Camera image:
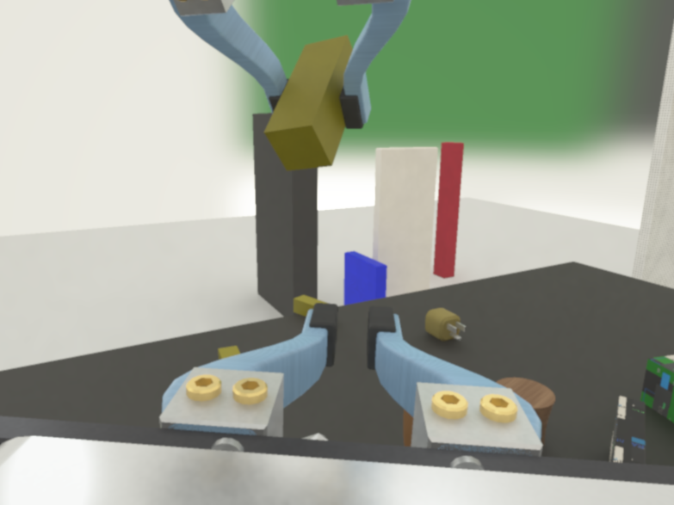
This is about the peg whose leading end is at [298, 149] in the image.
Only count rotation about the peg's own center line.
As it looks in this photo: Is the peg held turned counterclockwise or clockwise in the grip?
counterclockwise
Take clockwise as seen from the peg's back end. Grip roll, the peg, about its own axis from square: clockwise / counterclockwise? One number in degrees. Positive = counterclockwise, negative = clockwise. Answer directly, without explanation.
-11
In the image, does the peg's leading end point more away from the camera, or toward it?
toward
